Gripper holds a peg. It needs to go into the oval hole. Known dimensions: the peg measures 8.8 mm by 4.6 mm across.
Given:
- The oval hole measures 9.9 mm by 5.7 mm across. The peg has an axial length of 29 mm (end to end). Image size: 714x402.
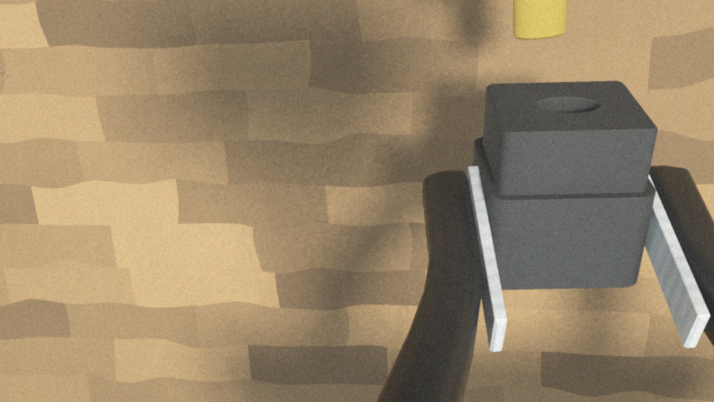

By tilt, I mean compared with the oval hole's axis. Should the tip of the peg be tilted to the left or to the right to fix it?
The tip should be tilted to the left.

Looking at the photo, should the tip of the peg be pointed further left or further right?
It should be pointed further left.

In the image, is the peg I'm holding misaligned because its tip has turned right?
Yes

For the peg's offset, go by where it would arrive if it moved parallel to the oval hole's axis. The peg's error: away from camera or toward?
Away from the camera.

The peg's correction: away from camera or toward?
Toward the camera.

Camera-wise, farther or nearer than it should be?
Farther

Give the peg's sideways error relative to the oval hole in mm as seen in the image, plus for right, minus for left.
-5.7 mm

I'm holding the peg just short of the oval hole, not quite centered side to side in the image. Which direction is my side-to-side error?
Leftward.

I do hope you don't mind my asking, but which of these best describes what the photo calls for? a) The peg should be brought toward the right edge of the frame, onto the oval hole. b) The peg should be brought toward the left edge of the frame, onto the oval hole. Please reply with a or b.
a
